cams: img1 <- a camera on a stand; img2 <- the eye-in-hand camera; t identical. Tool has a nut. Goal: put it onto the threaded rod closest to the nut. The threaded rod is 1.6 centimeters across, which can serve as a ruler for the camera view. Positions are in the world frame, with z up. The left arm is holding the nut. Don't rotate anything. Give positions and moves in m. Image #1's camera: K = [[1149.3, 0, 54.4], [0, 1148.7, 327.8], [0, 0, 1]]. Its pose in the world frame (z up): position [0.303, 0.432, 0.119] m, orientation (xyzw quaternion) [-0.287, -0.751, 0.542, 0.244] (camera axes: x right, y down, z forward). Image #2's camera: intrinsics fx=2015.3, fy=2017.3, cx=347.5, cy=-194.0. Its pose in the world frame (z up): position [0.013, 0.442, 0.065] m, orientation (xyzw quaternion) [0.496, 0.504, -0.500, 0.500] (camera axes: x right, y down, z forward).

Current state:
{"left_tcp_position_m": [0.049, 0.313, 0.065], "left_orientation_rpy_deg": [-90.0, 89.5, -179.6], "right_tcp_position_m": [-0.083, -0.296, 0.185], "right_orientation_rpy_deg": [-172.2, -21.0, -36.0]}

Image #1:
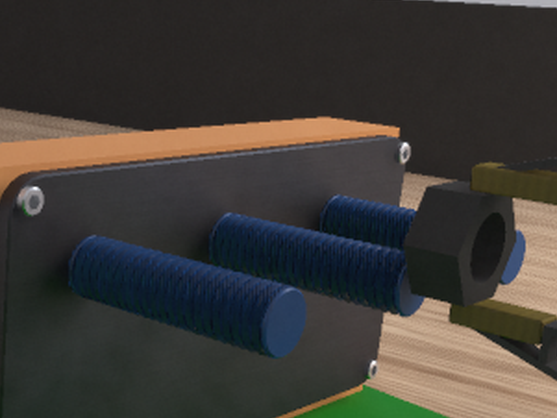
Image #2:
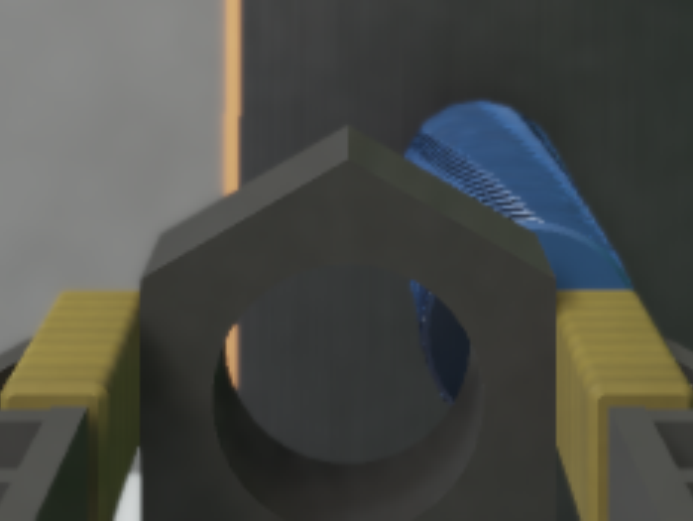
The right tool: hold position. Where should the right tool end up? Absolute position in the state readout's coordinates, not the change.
[-0.083, -0.296, 0.185]
